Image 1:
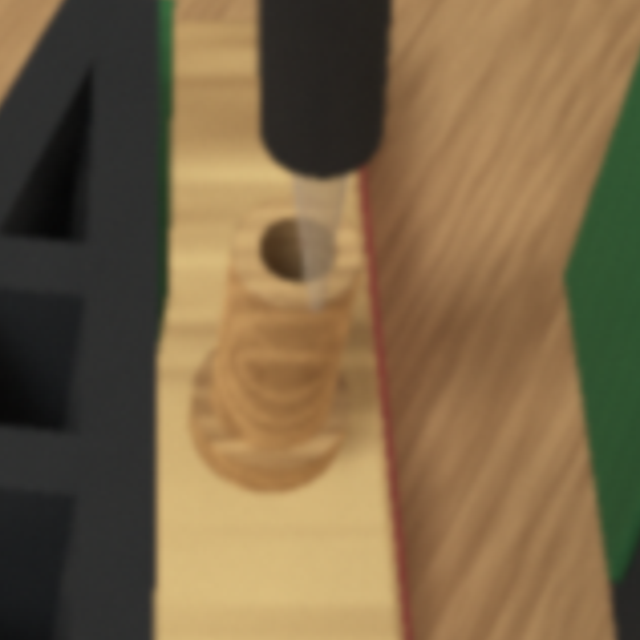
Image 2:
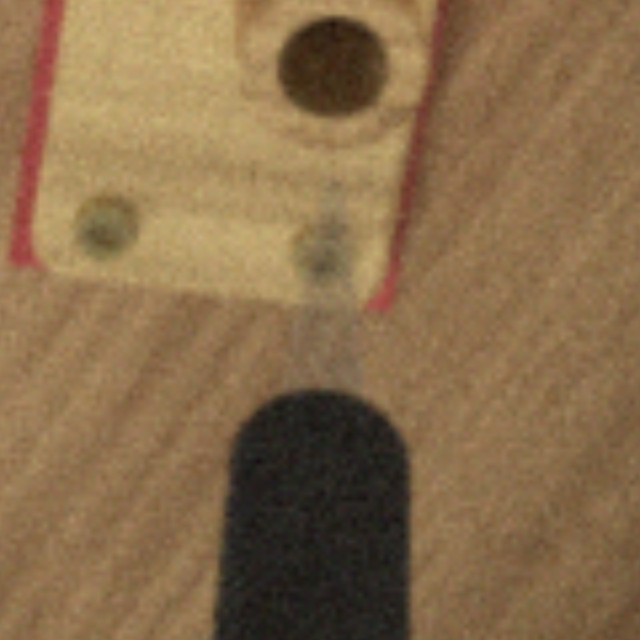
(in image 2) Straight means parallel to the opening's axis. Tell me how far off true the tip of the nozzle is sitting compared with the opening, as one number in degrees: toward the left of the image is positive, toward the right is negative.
-5°

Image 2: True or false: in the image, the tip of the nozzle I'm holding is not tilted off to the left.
True

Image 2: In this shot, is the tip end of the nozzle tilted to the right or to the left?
It's tilted to the right.

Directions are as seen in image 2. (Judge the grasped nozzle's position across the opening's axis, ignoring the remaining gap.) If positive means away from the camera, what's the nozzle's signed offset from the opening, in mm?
+7.2 mm

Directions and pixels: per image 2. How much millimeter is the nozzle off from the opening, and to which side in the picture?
0.9 mm to the left
